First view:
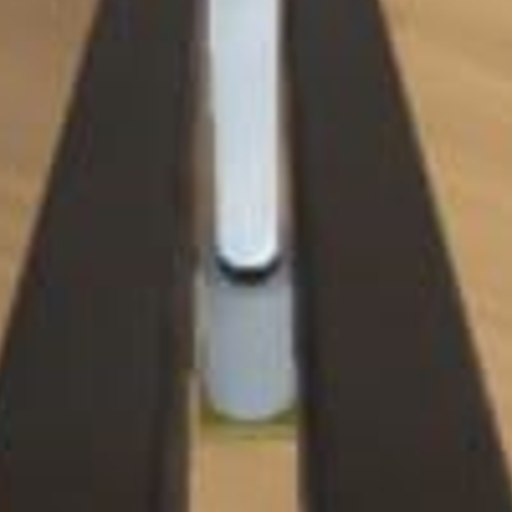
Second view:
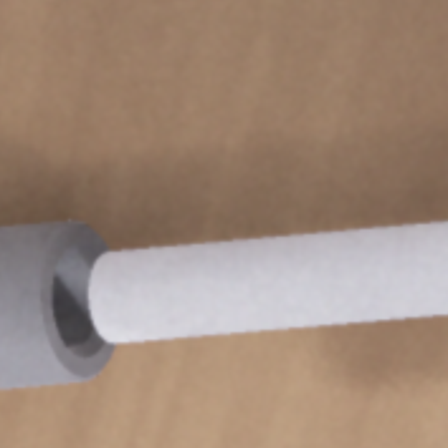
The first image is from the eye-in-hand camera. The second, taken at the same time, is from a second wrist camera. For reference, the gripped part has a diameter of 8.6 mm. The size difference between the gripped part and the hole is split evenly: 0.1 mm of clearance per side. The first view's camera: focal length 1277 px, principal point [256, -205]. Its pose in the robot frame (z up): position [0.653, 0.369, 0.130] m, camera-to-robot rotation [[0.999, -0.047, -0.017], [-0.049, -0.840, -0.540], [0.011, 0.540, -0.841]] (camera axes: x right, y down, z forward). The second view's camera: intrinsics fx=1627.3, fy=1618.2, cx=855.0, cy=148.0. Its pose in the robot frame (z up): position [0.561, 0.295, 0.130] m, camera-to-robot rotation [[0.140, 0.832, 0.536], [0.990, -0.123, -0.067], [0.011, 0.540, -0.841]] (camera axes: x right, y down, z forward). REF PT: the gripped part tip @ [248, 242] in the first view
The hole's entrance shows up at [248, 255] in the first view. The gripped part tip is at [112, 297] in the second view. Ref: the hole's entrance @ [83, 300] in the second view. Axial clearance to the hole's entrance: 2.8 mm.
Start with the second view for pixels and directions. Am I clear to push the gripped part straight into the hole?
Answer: Yes. It's lined up and straight, so push it straight in.
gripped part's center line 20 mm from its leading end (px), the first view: [246, 147]
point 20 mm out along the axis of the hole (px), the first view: [246, 161]
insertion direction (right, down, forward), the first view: [0.01, 0.84, 0.54]
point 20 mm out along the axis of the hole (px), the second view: [292, 281]
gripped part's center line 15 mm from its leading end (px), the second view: [269, 283]
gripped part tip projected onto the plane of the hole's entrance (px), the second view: [83, 299]
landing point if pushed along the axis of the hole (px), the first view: [248, 254]
